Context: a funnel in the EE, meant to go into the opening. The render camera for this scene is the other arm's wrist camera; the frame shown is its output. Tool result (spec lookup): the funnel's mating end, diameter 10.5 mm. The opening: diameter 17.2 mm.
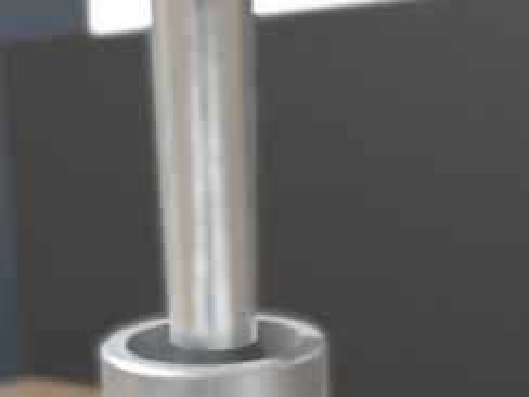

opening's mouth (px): (214, 340)
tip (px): (213, 338)
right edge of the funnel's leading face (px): (257, 336)
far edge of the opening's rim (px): (213, 318)
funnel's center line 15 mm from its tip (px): (208, 185)
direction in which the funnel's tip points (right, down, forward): [0.03, 0.98, 0.20]
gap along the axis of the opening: 0.1 mm
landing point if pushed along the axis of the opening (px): (214, 340)
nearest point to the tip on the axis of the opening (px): (213, 338)
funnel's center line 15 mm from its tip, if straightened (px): (208, 185)

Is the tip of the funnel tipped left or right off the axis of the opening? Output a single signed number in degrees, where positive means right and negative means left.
0
